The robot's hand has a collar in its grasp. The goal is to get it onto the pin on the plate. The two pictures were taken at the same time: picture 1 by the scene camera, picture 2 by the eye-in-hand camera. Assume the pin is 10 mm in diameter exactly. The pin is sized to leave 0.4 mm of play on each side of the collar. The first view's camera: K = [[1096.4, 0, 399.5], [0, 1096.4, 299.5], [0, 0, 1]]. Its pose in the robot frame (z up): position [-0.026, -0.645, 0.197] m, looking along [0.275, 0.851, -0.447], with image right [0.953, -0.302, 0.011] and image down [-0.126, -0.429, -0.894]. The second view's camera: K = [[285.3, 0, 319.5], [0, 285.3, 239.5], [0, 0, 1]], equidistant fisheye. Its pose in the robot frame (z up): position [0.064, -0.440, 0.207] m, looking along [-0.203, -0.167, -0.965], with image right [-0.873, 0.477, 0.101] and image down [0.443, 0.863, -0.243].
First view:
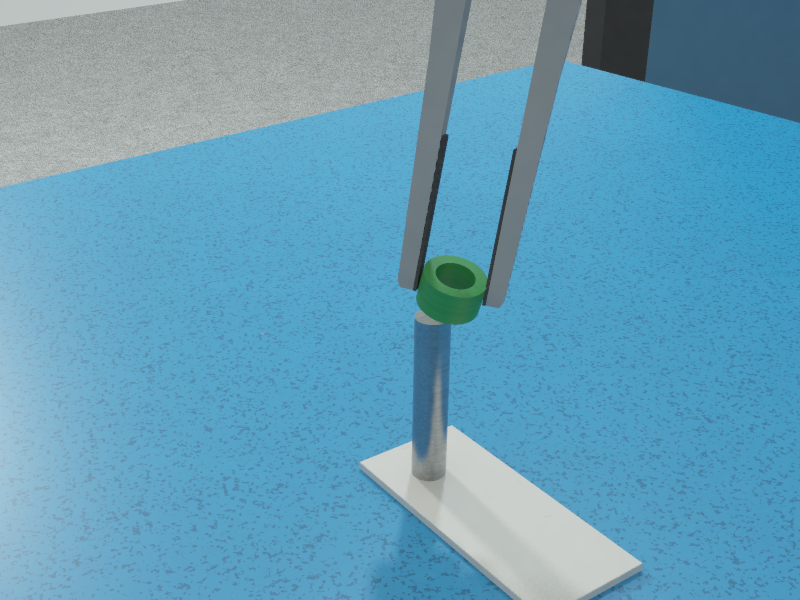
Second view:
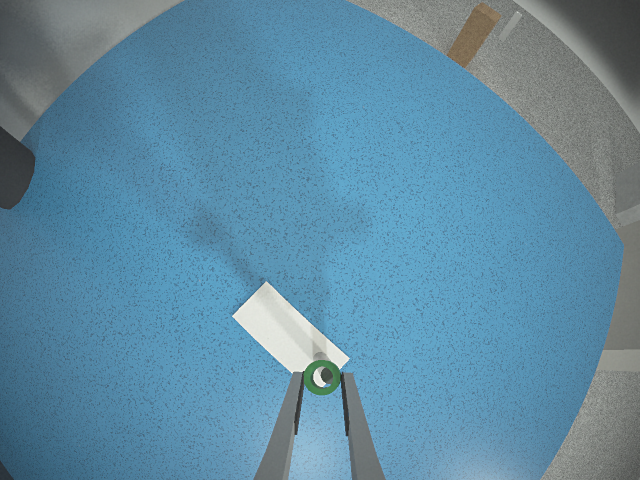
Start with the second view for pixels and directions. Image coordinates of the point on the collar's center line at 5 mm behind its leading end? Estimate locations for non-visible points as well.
[322, 377]

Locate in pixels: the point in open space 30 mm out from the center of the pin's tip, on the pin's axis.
[340, 390]

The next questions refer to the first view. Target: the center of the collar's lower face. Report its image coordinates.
[447, 303]

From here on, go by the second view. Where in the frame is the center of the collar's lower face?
[324, 376]

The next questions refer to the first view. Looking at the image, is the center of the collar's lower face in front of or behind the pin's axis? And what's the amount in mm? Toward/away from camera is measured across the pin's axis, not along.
0.6 mm in front

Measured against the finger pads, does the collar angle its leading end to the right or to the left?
Left

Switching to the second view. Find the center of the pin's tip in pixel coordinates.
[330, 374]

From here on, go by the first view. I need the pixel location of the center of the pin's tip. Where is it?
[432, 316]

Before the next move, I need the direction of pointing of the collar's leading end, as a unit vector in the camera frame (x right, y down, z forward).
[-0.20, 0.75, 0.63]

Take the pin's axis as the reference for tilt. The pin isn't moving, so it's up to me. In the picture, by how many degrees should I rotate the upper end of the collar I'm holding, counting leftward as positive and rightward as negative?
12°

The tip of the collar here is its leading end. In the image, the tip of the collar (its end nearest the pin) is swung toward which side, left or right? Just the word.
left

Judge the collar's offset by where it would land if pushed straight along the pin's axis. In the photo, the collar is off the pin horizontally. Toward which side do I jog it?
The left side

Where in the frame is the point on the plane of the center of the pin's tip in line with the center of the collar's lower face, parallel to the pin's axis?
[446, 317]

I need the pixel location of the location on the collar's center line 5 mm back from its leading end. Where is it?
[451, 289]

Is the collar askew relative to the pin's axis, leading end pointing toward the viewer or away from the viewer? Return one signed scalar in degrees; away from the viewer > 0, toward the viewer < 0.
13

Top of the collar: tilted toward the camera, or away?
Toward

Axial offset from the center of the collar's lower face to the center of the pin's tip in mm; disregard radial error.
4.2 mm

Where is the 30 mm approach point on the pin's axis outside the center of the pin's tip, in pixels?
[435, 212]

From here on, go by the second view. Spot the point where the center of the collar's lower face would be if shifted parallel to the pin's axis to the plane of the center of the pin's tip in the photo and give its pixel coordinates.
[323, 375]
